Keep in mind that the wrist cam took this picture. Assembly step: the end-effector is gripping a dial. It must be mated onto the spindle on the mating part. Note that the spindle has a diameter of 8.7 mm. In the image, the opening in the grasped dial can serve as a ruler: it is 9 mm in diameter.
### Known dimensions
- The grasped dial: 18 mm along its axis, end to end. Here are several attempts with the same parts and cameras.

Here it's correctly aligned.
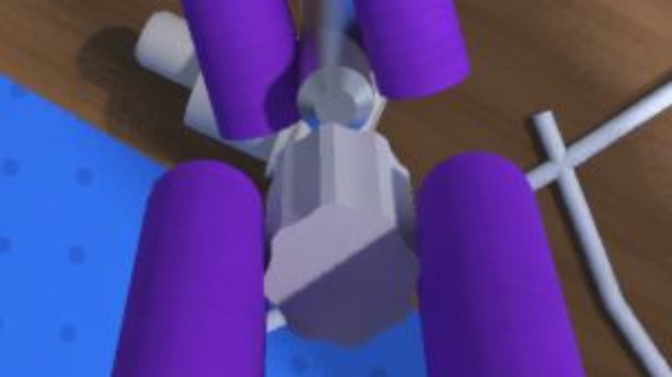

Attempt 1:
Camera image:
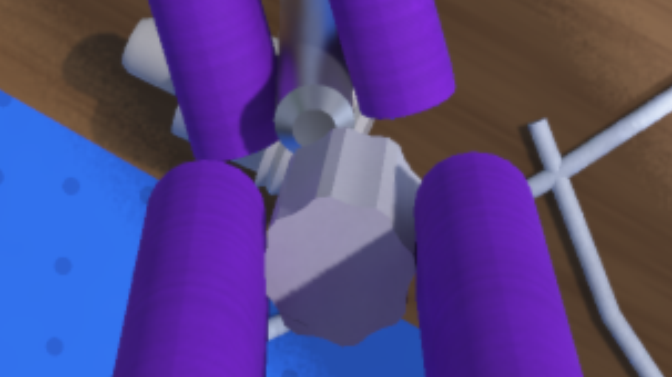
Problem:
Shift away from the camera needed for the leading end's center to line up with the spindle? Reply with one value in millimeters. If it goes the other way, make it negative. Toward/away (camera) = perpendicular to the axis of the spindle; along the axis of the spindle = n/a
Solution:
-2
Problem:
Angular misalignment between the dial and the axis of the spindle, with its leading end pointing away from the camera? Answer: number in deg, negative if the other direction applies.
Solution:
3

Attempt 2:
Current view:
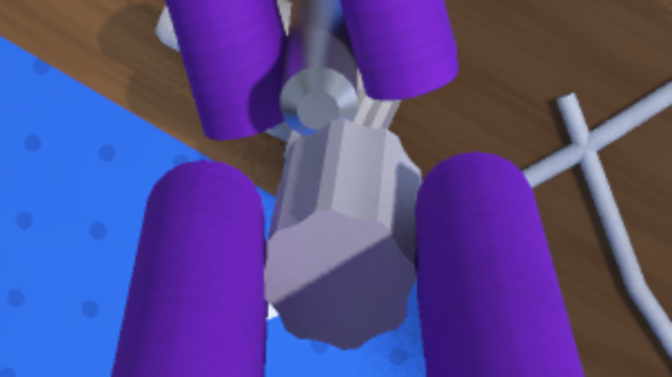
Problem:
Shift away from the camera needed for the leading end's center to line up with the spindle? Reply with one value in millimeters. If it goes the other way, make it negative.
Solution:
0
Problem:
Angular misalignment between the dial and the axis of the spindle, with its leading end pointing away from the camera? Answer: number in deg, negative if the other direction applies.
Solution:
-2

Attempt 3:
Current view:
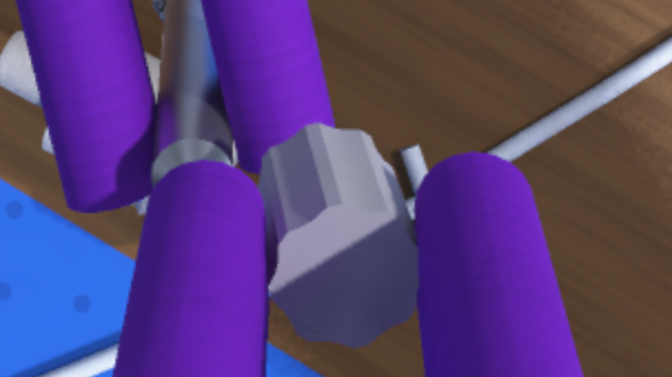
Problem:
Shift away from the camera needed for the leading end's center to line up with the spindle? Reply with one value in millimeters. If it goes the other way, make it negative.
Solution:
2
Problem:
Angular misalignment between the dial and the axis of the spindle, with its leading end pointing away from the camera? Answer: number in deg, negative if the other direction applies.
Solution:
0

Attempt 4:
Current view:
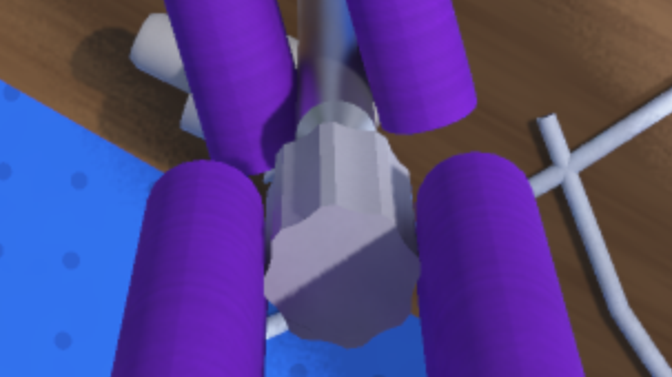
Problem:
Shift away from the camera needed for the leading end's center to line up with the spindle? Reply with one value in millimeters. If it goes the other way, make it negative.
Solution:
0
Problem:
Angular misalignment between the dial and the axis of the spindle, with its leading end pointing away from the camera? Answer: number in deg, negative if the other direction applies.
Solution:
0

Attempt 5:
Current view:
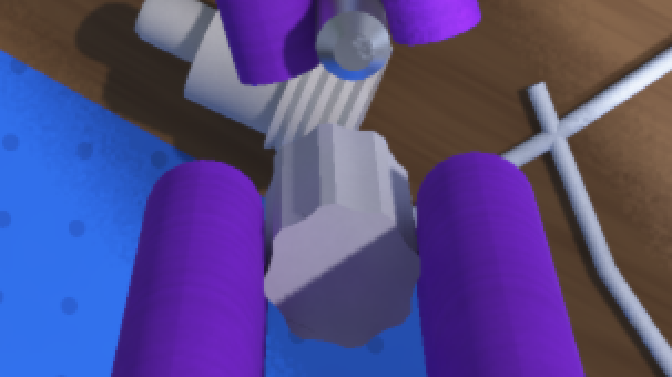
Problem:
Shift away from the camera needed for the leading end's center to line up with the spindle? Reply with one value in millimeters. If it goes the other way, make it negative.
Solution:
-3
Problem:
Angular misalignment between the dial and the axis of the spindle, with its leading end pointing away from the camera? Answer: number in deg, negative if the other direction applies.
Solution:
0
